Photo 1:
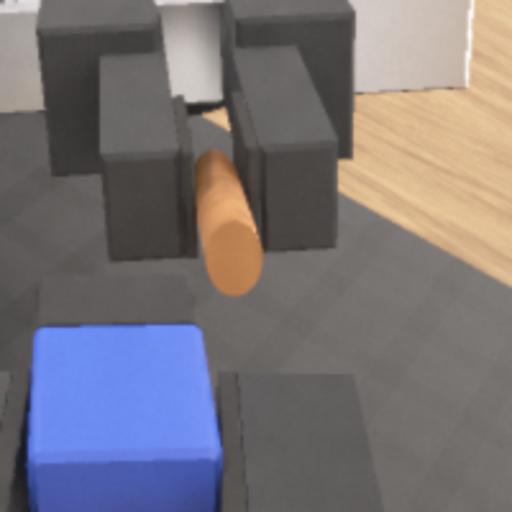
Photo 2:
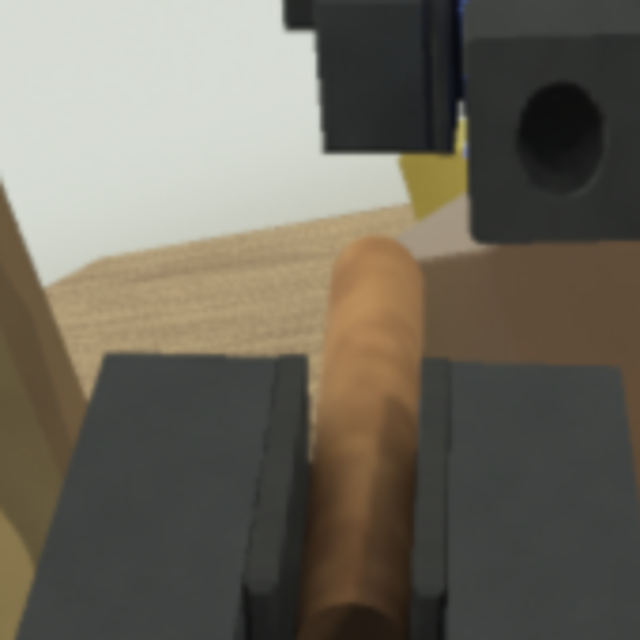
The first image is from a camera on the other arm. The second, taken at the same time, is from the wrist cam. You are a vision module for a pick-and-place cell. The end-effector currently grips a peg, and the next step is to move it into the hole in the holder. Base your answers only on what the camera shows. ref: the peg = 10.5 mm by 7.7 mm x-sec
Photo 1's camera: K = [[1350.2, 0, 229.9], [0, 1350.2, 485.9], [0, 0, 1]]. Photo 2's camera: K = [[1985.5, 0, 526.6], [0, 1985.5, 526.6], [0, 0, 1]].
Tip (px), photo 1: (234, 258)
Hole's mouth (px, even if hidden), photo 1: (116, 355)
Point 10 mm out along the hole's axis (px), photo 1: (114, 317)
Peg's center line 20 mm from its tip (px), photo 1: (224, 219)
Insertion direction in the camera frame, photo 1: [0.10, 0.55, -0.83]
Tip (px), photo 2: (376, 291)
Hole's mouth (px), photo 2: (561, 142)
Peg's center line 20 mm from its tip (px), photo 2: (366, 442)
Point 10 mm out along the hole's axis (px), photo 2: (567, 184)
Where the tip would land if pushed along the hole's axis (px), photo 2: (383, 156)
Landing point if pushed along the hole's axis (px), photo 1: (258, 359)

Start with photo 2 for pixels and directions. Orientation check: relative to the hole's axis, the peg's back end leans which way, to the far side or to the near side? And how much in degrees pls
7° to the far side

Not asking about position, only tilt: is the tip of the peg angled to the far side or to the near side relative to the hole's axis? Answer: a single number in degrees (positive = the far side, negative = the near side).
-7

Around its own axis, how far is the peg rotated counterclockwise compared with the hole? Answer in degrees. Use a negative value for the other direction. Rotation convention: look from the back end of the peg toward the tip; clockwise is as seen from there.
-3

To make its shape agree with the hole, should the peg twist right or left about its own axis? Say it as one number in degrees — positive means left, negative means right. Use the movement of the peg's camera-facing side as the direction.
3

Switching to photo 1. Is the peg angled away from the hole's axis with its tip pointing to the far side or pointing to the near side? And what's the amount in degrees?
8° to the near side
